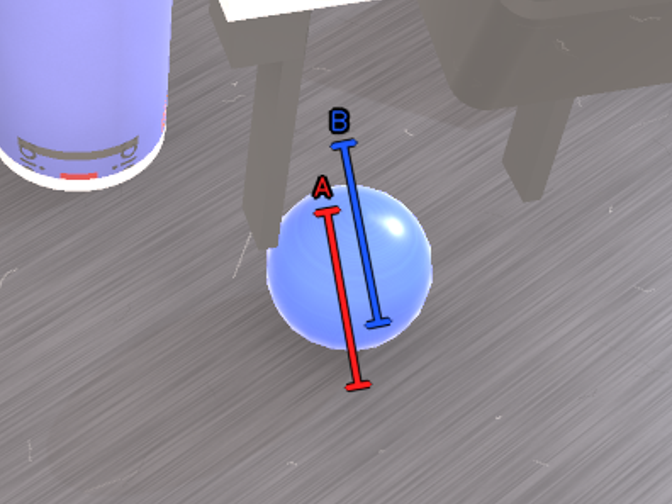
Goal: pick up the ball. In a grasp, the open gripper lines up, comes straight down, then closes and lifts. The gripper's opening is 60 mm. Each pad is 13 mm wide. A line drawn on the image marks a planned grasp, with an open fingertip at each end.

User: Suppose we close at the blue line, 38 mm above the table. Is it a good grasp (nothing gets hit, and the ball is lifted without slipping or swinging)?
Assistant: No.
